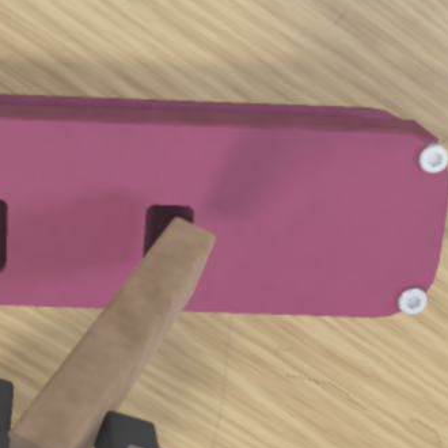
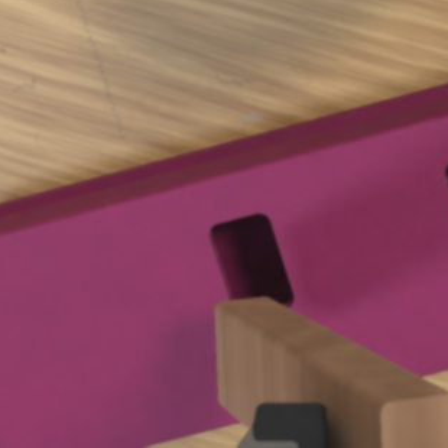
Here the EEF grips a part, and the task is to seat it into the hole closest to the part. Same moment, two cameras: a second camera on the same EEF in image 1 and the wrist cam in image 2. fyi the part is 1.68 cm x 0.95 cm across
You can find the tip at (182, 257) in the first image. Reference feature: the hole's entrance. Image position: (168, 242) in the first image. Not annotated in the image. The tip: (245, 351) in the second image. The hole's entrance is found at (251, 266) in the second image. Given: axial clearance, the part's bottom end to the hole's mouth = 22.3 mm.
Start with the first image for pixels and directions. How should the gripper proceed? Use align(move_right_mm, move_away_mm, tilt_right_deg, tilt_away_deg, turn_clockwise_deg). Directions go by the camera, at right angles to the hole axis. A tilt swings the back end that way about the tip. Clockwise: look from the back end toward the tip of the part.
align(-2.2, 5.4, 26, 2, -16)
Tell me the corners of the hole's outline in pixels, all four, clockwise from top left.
(146, 204), (195, 205), (189, 280), (141, 278)
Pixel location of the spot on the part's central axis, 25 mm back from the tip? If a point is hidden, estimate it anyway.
(140, 317)
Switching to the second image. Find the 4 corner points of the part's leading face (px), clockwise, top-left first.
(214, 302), (271, 296), (275, 399), (218, 407)
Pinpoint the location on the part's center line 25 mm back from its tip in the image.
(291, 382)
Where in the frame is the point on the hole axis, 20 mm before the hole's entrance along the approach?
(238, 312)
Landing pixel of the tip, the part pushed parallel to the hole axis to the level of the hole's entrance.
(259, 296)
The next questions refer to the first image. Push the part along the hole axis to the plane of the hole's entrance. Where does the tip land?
(171, 219)
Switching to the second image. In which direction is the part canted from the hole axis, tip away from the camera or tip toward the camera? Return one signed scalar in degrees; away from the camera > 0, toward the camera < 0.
19
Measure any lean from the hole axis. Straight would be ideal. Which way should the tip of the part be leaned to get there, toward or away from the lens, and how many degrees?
Toward the lens, 19°
